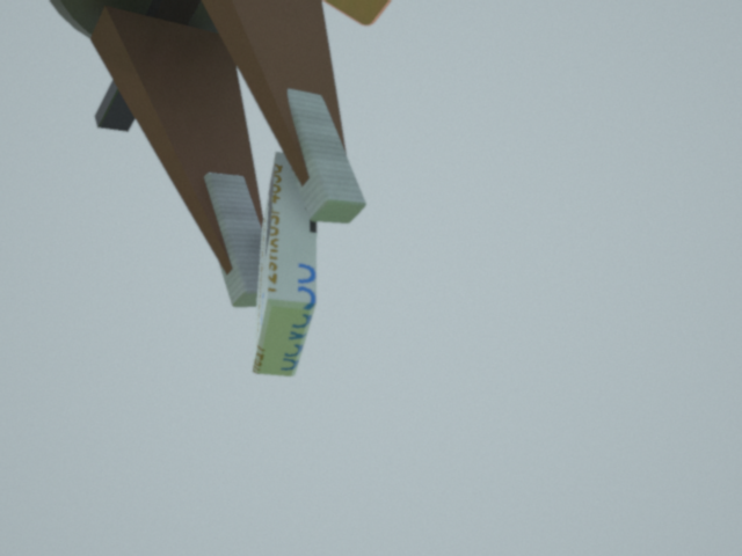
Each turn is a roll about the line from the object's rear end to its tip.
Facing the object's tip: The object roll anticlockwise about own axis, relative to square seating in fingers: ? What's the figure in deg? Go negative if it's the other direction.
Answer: 21
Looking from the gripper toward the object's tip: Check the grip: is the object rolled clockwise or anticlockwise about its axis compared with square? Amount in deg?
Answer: 21° clockwise
